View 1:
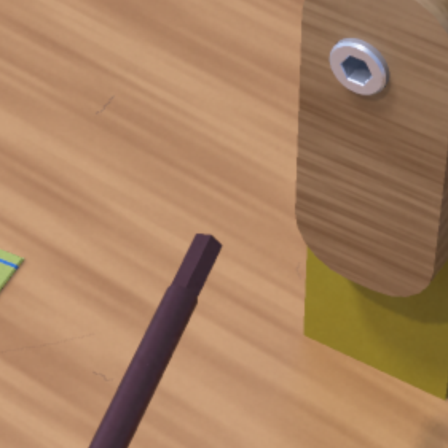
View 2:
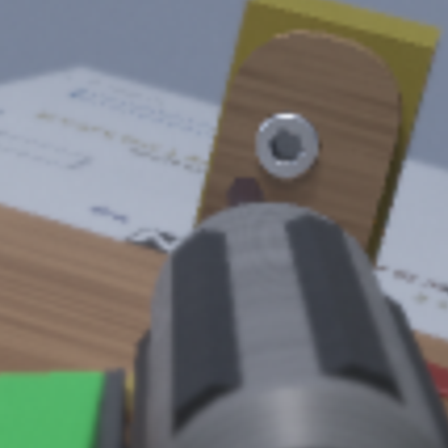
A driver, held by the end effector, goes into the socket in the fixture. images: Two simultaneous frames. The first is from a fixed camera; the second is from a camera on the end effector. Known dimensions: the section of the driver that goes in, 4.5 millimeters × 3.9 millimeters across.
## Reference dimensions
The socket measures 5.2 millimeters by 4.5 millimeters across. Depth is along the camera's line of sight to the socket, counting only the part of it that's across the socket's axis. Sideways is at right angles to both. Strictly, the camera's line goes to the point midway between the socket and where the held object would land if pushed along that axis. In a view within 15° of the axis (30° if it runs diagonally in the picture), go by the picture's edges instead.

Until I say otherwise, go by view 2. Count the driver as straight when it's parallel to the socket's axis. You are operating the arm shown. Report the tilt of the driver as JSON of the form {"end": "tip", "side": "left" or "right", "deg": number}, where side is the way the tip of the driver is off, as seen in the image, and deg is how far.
{"end": "tip", "side": "left", "deg": 10.9}

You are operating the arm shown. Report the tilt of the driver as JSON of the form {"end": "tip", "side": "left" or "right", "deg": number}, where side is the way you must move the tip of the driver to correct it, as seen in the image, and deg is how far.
{"end": "tip", "side": "right", "deg": 10.9}

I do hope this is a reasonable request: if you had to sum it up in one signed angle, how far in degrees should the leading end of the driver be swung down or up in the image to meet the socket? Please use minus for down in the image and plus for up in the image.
-4.6°

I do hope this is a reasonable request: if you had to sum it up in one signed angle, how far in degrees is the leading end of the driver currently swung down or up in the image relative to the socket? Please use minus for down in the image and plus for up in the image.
+4.6°

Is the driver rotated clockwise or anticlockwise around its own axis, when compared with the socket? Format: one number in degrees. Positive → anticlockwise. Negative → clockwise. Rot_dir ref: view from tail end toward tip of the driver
13.9

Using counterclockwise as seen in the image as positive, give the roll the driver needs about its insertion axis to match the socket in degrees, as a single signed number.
-13.9
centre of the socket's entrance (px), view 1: (356, 70)
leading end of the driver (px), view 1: (208, 242)
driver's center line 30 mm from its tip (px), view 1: (125, 411)
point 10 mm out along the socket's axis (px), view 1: (321, 111)
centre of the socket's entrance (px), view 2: (285, 147)
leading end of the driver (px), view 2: (245, 192)
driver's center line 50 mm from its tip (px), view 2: (268, 329)
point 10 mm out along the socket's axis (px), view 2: (277, 157)
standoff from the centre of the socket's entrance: 40 mm
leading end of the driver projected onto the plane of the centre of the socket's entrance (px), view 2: (285, 145)
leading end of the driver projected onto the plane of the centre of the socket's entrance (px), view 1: (355, 69)
